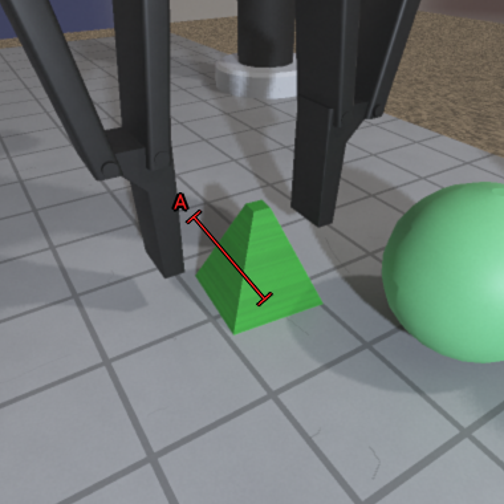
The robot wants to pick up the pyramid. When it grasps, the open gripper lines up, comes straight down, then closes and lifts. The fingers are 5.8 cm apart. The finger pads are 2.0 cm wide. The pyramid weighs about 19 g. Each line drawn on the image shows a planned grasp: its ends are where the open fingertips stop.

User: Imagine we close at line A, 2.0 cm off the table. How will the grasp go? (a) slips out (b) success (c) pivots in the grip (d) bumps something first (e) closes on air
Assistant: b
